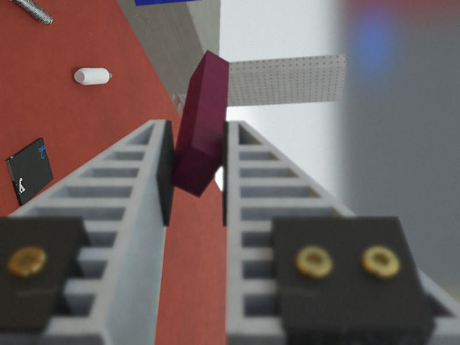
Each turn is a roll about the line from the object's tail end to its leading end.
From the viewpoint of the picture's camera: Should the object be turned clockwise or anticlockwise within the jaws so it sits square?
anticlockwise

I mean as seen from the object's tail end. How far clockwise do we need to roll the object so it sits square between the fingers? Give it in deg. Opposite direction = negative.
-31
